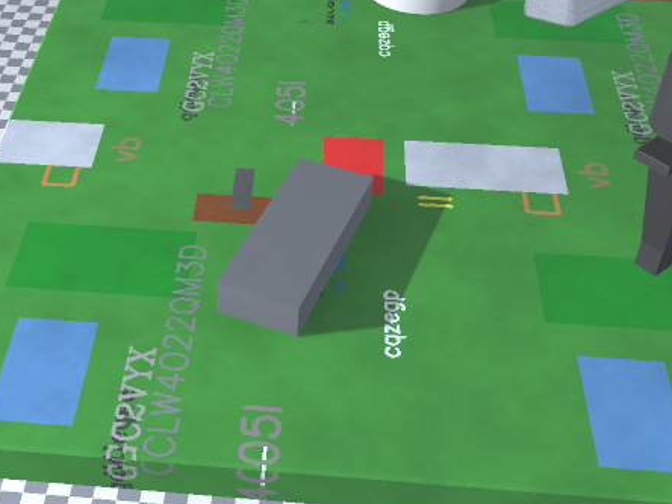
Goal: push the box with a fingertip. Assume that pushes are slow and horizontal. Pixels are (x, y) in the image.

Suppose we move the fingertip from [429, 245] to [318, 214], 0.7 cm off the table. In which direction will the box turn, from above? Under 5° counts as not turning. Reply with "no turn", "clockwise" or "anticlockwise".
anticlockwise
